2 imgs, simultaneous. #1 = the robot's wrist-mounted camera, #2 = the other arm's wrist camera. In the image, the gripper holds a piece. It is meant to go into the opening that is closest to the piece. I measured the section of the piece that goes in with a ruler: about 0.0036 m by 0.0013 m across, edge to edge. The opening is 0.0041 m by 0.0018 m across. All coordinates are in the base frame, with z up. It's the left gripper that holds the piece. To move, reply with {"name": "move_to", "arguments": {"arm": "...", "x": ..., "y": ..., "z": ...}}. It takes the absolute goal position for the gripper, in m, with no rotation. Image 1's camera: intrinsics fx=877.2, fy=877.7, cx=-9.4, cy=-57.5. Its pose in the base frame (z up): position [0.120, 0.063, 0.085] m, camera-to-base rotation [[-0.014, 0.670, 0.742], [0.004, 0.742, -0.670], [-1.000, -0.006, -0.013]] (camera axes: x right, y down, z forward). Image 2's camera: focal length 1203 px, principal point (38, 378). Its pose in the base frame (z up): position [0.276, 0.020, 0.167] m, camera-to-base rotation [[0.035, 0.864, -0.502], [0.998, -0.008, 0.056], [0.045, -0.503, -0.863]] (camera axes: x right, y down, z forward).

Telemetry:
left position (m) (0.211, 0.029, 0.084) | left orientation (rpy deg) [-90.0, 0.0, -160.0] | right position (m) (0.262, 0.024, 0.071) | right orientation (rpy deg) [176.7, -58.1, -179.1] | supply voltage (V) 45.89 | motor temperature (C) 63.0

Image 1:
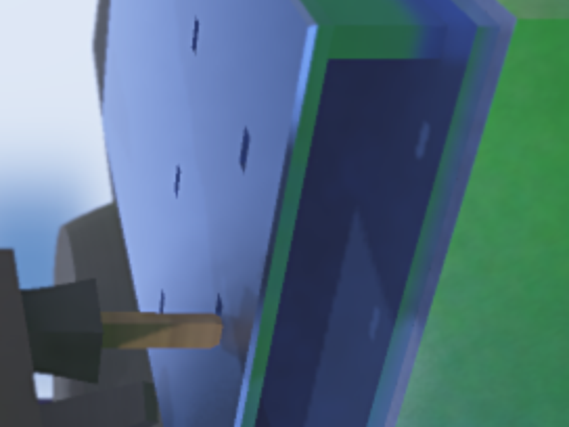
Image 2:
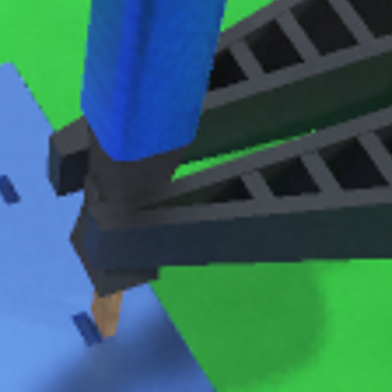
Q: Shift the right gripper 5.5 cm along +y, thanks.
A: {"name": "move_to", "arguments": {"arm": "right", "x": 0.262, "y": 0.079, "z": 0.071}}

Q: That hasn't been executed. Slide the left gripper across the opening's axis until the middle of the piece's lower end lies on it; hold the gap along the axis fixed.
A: {"name": "move_to", "arguments": {"arm": "left", "x": 0.211, "y": 0.027, "z": 0.084}}
